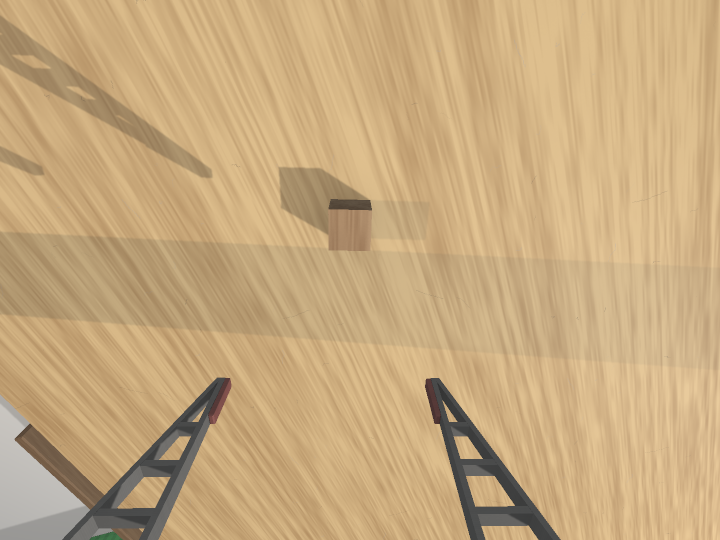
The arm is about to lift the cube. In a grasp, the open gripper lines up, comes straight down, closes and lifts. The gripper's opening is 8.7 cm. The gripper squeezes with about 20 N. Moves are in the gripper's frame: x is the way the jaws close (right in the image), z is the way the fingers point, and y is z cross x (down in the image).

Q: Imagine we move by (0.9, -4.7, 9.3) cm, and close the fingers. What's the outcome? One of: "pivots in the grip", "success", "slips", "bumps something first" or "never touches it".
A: success

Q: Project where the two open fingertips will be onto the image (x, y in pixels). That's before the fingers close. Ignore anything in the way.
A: (281, 220) and (419, 222)

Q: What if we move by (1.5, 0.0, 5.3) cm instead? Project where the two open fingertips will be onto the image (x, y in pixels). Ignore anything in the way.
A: (286, 318) and (434, 319)

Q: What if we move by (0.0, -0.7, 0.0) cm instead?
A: (229, 369) and (426, 370)

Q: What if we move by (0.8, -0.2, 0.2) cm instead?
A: (250, 375) and (442, 375)

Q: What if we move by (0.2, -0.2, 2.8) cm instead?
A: (251, 340) and (419, 340)
